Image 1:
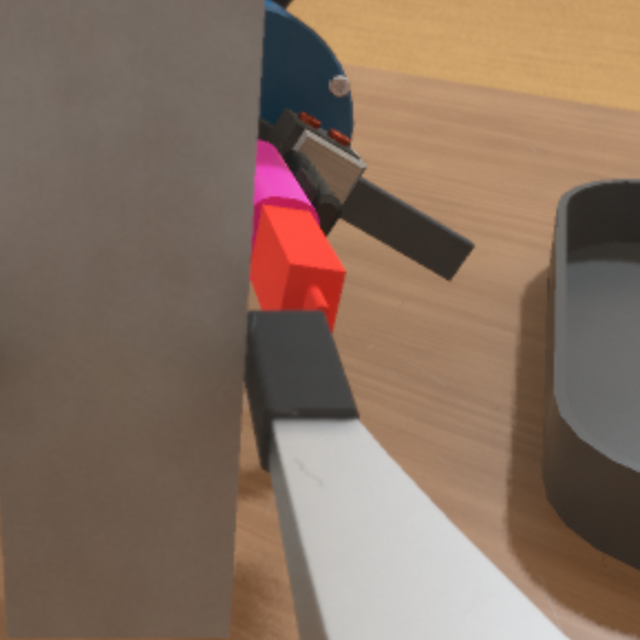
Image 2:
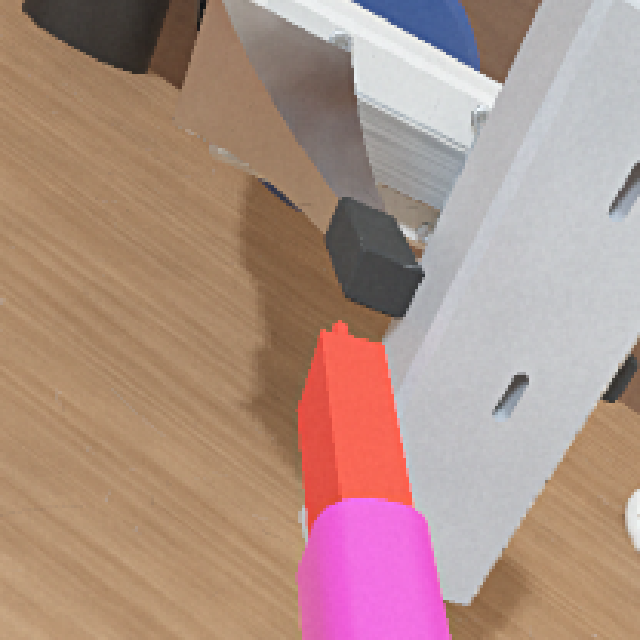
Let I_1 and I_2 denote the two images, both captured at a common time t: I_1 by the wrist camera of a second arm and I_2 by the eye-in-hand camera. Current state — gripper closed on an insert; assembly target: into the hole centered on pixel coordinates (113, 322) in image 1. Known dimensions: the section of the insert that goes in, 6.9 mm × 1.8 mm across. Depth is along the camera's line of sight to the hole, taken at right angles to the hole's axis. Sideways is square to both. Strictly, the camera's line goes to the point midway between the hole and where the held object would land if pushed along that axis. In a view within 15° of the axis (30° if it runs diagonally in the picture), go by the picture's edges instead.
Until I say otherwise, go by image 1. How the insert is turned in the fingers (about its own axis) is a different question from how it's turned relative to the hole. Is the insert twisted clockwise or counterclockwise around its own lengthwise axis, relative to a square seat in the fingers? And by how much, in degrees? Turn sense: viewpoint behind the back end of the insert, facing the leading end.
21.5 deg clockwise
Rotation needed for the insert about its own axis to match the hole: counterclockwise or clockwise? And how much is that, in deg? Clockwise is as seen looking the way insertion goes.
8.7 deg clockwise
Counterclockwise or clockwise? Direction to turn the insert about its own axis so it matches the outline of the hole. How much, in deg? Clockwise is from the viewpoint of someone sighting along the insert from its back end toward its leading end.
8.7 deg clockwise
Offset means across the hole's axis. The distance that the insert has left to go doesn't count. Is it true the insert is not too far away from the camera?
No
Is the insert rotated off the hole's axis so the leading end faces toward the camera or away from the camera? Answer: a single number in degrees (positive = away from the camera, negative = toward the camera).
-8.6
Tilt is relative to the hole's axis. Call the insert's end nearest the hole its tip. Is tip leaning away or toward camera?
toward
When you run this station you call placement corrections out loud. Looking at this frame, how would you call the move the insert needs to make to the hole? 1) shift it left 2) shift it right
1
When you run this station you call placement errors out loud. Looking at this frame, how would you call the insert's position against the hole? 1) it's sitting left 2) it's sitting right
2
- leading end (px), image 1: [318, 328]
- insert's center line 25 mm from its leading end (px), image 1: [290, 267]
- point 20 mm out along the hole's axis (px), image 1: [114, 253]
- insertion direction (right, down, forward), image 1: [-0.01, 0.42, -0.91]
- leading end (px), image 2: [335, 343]
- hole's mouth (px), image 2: [510, 397]
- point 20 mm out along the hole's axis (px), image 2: [554, 475]
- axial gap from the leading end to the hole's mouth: 0.6 mm
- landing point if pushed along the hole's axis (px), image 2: [334, 341]
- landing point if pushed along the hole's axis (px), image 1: [319, 331]
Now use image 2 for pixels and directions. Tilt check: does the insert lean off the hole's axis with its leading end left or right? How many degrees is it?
6.6 deg right
